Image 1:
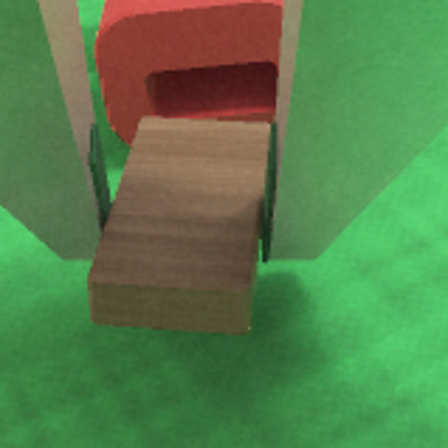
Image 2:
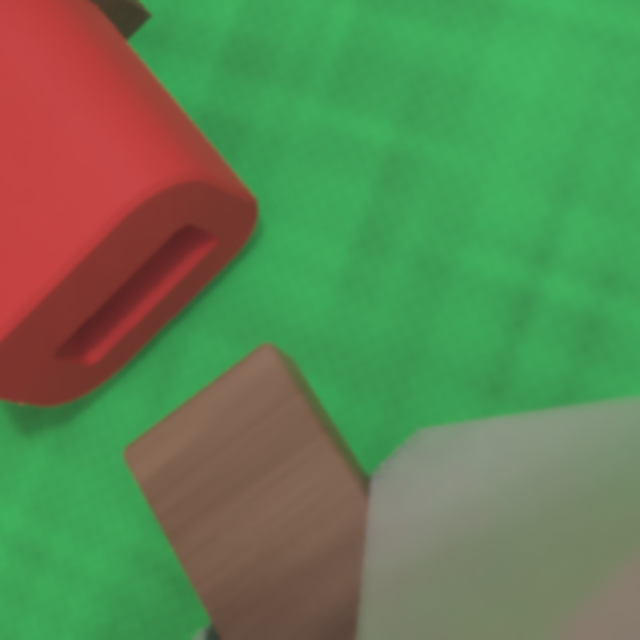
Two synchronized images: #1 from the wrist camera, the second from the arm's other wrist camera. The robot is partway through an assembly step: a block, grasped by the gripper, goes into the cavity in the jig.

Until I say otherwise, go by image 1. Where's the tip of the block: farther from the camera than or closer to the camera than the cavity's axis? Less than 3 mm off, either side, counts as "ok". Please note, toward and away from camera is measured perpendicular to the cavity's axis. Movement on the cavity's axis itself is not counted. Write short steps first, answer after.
Image 1: tip at [206, 140], cavity at [213, 91]
Image 2: tip at [205, 401], cavity at [137, 296]
Let g be the gap along the axis, d the offset away from image 1's camera, and s the offset to the right in image 1
s ≈ -0.7 mm
In image 1 it looks 6.5 mm out along the axis: 0.51 g + 0.86 d = 6.5
In image 2 it looks 11.5 mm out along the axis: 0.91 g + 0.41 d - 0.06 s = 11.5
Solving: g = 12.5 mm, d = 0.1 mm
Answer: ok
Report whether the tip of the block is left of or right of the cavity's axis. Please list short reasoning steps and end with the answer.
Tip at [206, 140], cavity at [213, 91]
Gap along the axis ≈ 12.6 mm
Pushed straight in, it lands at [208, 91]
Its miss has a component of 4.8 px left
Scale that way ≈ 7.1 px/mm
Offset = 4.8 / 7.1 = 0.7 mm
Answer: left
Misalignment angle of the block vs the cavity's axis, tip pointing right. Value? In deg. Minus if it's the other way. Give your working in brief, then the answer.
Tip at [206, 140]
30 mm back along its center line: [175, 274]
If it were straight, that would be at [199, 289]
The difference has a component of 24.2 px left
At about 9.13 px/mm, that's 24.2 / 9.13 = 2.7 mm
Its back end leans asin(2.7 / 30) = 5° that way, so its tip points right
Answer: 5
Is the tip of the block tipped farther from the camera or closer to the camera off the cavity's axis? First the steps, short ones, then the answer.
If it were straight, the block would be seen about 33° from end-on
It's seen about 30° from end-on
Its back end leans 33 - 30 = 3° closer to the camera, so its tip points farther from the camera
Answer: farther
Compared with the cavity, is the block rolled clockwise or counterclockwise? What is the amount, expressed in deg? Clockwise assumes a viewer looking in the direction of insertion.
7° clockwise
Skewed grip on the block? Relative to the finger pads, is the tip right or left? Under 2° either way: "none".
right
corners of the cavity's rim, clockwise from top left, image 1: [143, 73], [276, 60], [282, 110], [152, 122]
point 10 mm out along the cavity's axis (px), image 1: [211, 129]
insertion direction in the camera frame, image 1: [0.01, -0.63, 0.77]
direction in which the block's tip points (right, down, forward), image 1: [0.10, -0.58, 0.81]
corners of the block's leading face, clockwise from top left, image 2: [124, 447], [263, 342], [285, 357], [150, 458]
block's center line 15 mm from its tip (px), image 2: [287, 541]
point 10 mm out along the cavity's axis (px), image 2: [195, 375]
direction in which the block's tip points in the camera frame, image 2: [-0.48, -0.68, 0.56]
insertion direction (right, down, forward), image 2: [-0.57, -0.65, 0.50]
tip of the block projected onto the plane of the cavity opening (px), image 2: [131, 301]
